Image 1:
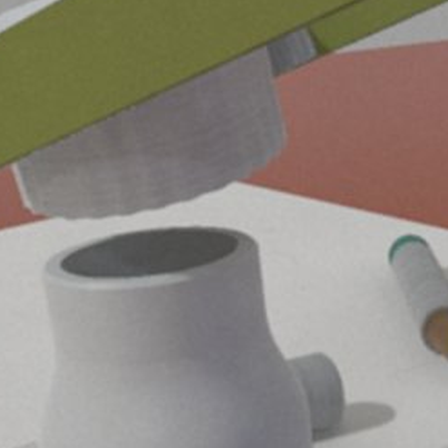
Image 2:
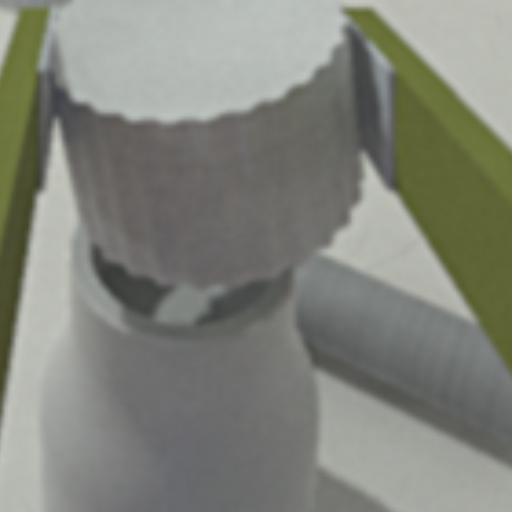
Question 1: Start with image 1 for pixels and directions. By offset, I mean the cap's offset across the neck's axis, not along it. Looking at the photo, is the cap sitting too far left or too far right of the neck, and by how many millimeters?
Too far right, 2.8 mm

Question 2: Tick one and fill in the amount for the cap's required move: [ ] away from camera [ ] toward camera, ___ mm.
Toward camera, 3.9 mm

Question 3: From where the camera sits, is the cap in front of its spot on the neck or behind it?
behind

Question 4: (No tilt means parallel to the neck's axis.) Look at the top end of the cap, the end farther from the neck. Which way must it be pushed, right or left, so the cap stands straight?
Right

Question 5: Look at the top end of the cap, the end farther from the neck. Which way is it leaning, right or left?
Left

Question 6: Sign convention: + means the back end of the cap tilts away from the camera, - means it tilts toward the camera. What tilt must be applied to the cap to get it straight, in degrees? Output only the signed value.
+6
